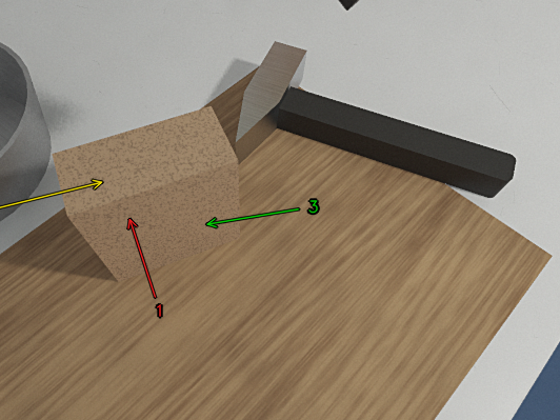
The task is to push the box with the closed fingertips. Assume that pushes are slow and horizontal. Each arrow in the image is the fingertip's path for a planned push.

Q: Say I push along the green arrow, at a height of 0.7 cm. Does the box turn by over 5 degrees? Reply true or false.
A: false
